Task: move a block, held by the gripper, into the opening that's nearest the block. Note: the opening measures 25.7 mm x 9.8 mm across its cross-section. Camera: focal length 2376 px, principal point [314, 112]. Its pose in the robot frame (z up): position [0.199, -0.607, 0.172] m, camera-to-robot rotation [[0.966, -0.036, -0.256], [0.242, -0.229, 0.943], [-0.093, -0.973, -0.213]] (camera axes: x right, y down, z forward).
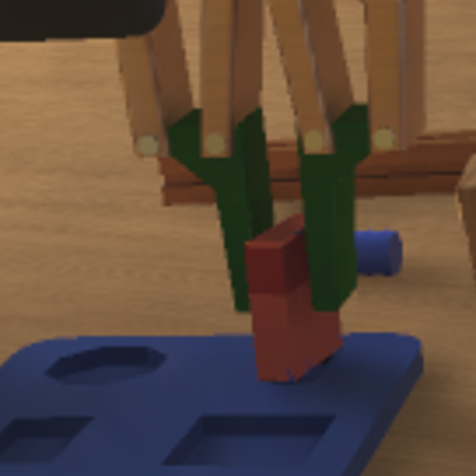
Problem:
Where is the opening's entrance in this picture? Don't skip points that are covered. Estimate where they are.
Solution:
[307, 362]
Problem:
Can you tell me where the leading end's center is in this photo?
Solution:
[301, 364]
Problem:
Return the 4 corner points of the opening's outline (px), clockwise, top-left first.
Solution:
[300, 344], [342, 344], [314, 382], [271, 382]
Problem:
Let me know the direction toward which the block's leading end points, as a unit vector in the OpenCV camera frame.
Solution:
[0.09, 0.97, 0.21]
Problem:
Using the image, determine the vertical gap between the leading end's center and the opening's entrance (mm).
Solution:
1 mm
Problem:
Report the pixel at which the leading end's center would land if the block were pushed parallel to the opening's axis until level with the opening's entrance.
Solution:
[301, 370]
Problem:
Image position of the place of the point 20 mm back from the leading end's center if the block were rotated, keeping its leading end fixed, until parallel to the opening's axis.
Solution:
[292, 277]
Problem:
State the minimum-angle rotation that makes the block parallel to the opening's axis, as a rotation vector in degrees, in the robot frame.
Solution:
[0, 0, 0]
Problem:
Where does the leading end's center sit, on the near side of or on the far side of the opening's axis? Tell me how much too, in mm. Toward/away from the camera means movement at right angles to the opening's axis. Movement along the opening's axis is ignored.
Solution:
Can't tell exactly from this view: somewhere between 14 mm to the near side and 3 mm to the near side. A closer look or another angle would help.
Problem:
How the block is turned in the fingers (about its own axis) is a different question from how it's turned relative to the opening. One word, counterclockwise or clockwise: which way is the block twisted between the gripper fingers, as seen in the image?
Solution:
clockwise
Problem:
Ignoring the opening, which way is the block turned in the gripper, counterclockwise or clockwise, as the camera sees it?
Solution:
It's turned clockwise in the gripper.
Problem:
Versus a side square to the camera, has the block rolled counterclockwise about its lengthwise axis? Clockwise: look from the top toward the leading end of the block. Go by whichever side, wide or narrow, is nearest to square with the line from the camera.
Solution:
No
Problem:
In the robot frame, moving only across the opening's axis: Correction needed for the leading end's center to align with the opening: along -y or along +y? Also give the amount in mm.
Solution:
+y, 5 mm
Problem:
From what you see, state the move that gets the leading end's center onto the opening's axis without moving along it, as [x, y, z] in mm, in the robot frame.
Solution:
[-0.1, 5.2, 0.0]
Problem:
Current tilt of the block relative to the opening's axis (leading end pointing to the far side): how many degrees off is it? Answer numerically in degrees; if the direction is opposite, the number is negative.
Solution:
0
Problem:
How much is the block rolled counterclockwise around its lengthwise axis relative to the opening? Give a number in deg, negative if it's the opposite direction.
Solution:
-12
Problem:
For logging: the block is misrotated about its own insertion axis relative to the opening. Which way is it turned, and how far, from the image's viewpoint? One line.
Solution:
clockwise 12 degrees
